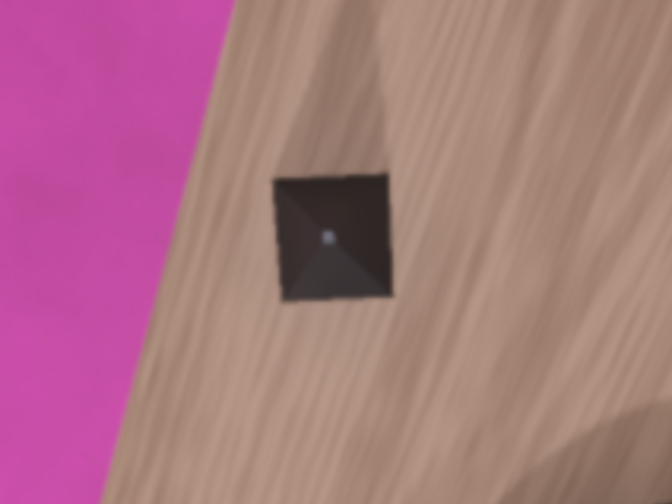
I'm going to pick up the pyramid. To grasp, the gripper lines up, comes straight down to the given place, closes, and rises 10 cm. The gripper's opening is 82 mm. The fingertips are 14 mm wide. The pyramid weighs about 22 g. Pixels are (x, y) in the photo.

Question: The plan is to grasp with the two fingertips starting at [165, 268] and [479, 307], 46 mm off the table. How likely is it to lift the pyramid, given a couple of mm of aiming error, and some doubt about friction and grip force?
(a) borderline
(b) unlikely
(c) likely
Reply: a
